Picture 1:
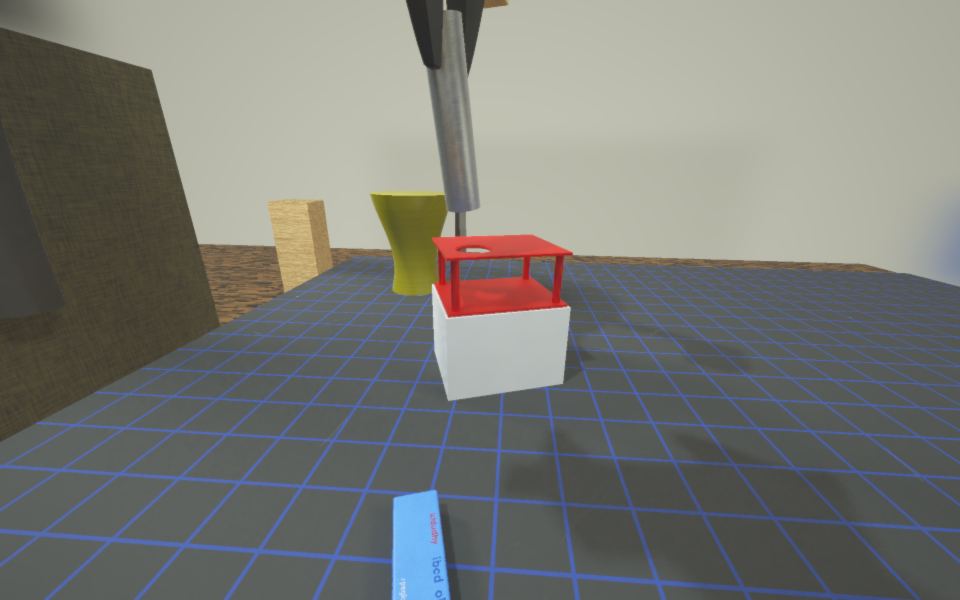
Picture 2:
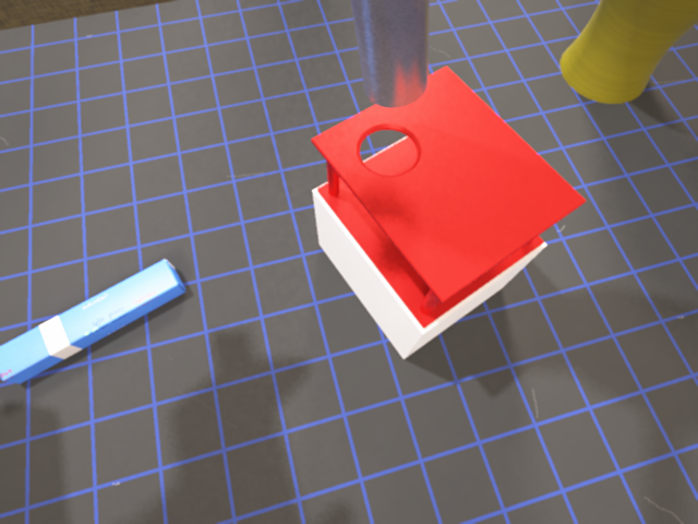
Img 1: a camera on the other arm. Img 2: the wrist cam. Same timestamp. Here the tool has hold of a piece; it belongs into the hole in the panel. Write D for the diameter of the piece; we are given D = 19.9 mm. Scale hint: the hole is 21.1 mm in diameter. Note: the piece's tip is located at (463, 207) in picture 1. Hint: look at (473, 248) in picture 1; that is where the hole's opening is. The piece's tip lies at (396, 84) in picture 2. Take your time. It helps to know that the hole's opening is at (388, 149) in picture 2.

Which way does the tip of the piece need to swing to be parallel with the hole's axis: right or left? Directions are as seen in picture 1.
Left
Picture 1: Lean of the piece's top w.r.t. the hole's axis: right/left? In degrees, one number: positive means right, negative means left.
-6
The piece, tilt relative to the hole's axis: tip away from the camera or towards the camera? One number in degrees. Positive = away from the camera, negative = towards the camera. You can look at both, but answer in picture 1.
+8
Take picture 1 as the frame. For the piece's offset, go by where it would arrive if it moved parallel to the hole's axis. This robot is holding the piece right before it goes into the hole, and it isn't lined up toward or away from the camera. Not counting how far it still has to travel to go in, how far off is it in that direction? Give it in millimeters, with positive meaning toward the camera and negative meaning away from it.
-2.6 mm
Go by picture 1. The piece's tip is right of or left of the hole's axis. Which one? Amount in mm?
5.8 mm left
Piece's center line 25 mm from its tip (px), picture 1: (458, 162)
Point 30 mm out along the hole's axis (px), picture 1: (473, 196)
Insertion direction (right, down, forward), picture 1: [-0.02, 0.94, 0.35]
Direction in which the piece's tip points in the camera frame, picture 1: [0.09, 0.87, 0.48]
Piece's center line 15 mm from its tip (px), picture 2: (393, 41)
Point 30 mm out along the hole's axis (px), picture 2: (399, 83)
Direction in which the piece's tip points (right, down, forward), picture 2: [0.16, 0.42, 0.89]
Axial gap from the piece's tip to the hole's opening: 23.6 mm
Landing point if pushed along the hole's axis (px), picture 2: (388, 135)
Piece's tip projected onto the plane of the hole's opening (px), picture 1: (464, 247)
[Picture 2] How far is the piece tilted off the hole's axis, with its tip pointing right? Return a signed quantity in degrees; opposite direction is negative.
+10
